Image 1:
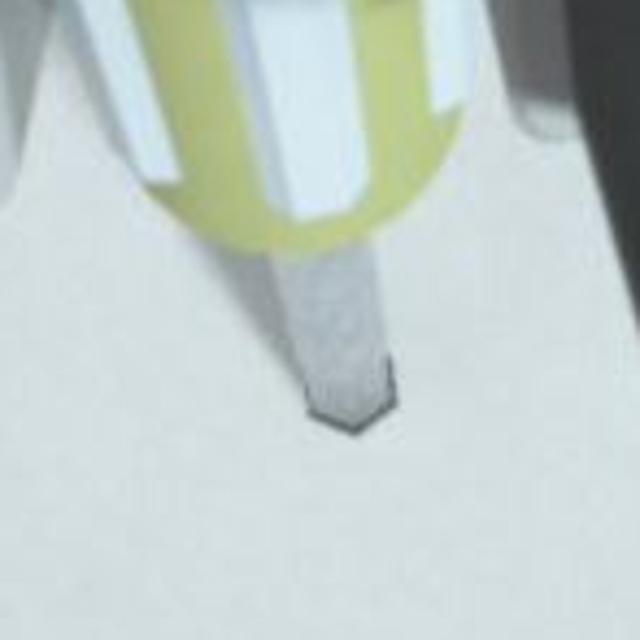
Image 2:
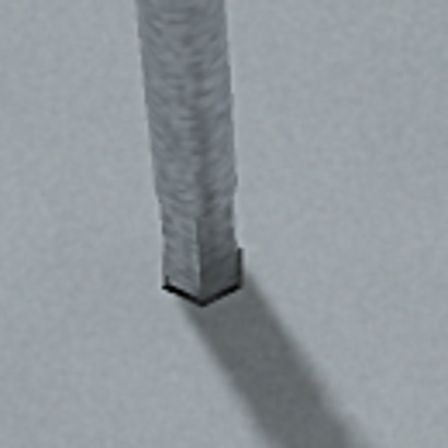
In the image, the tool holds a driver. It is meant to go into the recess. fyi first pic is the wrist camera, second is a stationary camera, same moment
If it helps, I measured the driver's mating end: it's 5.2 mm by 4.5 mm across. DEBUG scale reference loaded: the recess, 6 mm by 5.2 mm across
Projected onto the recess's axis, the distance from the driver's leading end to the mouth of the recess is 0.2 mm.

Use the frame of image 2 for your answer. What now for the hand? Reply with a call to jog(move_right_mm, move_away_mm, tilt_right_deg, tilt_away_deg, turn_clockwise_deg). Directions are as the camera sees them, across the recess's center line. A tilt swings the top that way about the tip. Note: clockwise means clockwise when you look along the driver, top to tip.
jog(0.0, 0.1, 0, 0, 0)
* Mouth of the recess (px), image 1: x=350, y=386
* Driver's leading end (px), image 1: x=349, y=384
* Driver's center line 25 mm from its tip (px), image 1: x=322, y=254
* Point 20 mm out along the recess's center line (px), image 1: x=329, y=287
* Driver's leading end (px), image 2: x=202, y=268
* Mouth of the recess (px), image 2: x=203, y=268
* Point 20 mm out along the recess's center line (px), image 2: x=188, y=88
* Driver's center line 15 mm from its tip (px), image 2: x=191, y=137
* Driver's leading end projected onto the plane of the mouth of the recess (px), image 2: x=203, y=269
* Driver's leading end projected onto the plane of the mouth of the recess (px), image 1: x=349, y=385

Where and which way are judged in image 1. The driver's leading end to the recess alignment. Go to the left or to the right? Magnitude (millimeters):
0.0 mm

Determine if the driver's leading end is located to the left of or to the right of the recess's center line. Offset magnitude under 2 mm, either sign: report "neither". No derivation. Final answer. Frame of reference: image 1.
neither
